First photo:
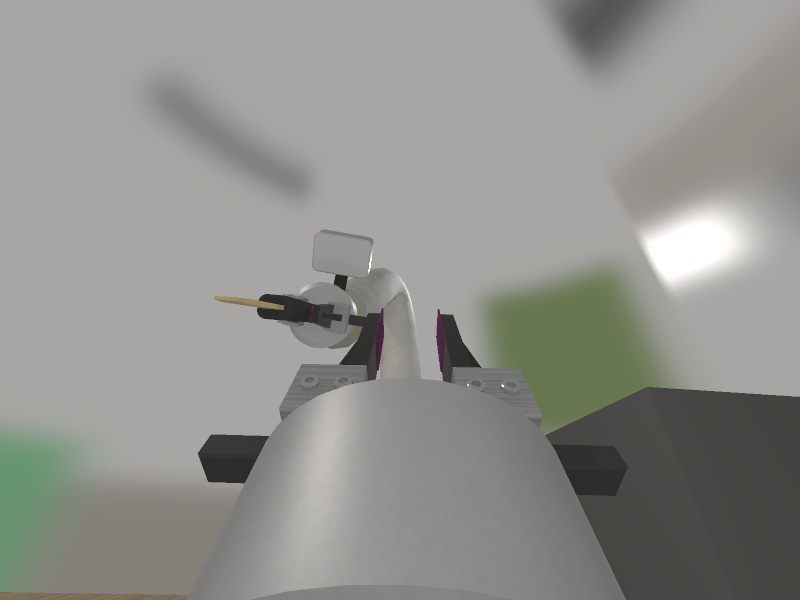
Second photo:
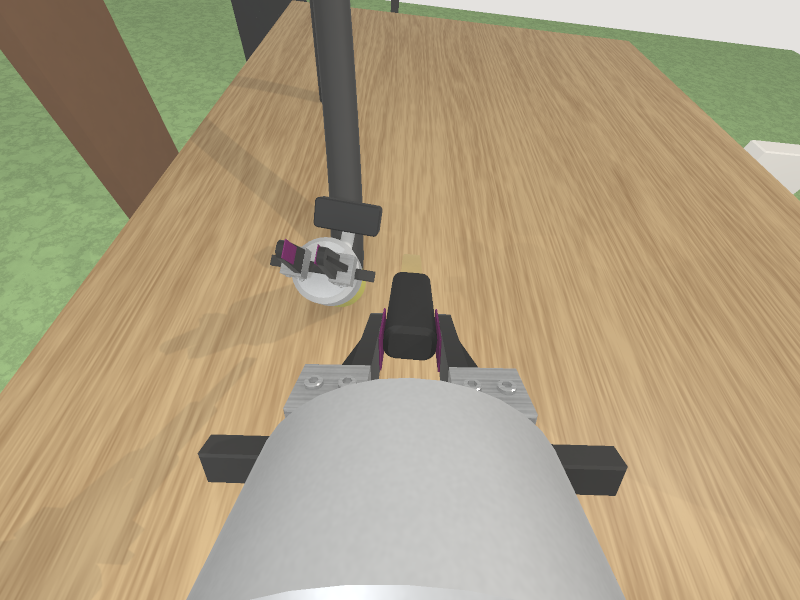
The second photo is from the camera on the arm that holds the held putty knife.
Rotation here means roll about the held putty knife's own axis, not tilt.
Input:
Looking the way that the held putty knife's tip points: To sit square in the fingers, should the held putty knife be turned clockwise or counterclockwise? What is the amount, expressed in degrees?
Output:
Counterclockwise, 4 degrees
